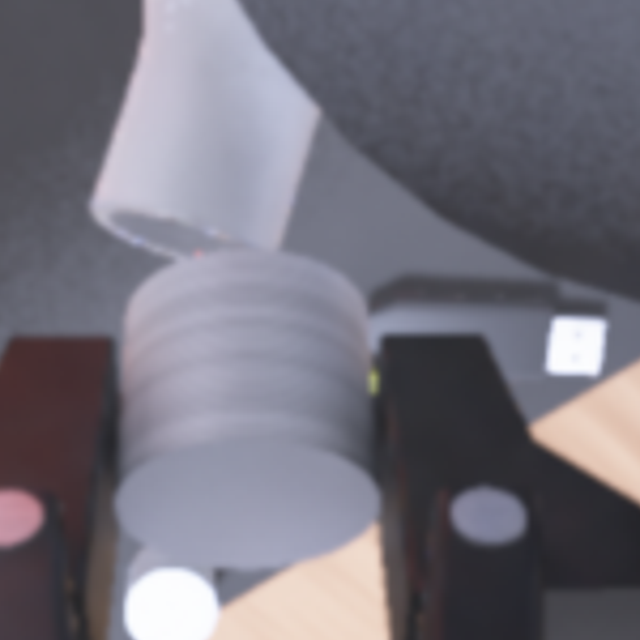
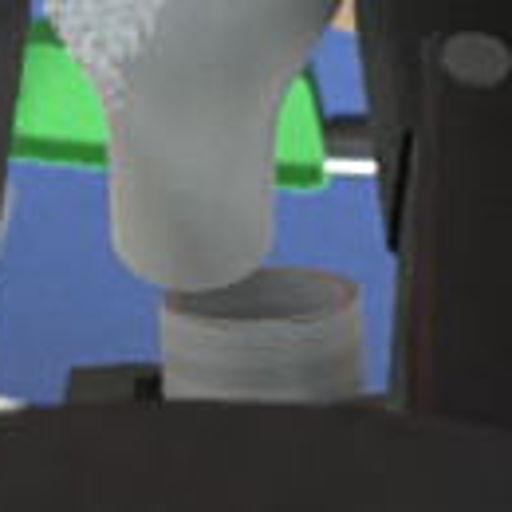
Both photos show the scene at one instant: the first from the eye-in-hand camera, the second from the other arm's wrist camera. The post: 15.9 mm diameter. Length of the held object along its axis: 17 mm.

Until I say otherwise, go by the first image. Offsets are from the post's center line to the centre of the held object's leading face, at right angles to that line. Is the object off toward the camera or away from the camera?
toward the camera

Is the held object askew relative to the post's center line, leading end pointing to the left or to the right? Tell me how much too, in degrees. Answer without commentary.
left, 13 deg

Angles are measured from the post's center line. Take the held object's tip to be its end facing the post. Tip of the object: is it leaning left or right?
Left.

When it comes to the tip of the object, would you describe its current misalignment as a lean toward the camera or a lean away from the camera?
Away

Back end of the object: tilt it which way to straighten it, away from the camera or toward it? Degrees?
Away from the camera, 28°

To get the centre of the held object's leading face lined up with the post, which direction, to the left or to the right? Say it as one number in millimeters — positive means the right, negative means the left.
-7

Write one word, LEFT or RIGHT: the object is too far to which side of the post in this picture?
RIGHT
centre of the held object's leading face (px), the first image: (247, 322)
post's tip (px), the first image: (181, 240)
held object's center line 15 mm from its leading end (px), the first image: (247, 480)
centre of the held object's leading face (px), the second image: (260, 293)
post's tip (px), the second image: (192, 231)
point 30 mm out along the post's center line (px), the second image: (193, 437)
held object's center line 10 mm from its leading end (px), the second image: (266, 396)
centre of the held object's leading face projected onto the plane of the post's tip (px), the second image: (261, 254)
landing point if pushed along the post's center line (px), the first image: (264, 264)
